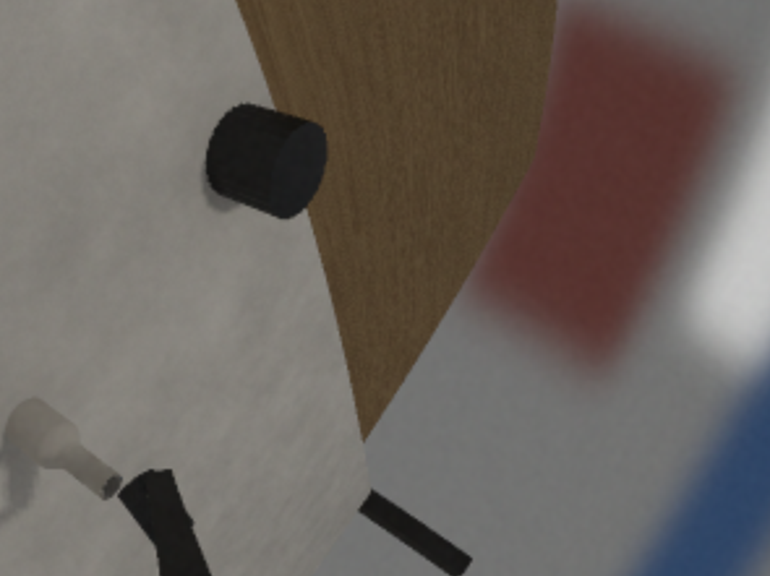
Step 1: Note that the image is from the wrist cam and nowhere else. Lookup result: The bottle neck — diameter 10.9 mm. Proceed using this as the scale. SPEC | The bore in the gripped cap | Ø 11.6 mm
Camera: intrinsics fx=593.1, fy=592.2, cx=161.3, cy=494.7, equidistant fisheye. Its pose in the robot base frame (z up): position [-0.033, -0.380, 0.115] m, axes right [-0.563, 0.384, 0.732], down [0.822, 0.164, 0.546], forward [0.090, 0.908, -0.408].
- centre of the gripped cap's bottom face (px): (135, 483)
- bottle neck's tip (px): (111, 487)
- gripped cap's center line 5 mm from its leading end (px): (144, 494)
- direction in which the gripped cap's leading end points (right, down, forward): [-0.60, -0.78, 0.17]
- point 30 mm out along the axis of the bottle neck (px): (174, 536)
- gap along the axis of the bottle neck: 5.7 mm
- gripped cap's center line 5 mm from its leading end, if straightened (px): (146, 490)
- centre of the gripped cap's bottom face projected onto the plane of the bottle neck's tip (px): (124, 474)
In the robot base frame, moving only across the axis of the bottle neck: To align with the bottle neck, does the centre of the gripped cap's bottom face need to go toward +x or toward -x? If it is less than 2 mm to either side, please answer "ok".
+x
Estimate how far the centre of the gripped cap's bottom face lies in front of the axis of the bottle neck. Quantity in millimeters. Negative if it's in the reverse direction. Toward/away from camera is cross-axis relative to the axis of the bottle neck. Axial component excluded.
-1.6
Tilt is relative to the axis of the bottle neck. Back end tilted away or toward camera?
away
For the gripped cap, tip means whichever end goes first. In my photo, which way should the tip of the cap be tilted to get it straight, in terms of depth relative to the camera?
Away from the camera
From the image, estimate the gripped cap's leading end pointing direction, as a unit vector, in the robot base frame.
[-0.29, -0.21, -0.93]
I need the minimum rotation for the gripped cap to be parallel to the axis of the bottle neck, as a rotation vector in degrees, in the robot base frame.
[12, -17, 0]
